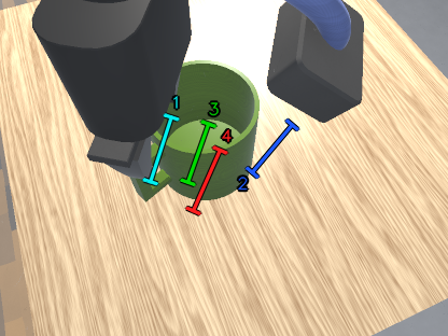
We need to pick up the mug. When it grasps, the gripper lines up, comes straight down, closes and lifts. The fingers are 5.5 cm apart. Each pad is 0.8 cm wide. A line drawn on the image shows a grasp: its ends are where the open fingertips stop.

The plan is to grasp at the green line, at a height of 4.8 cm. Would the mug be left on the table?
No.
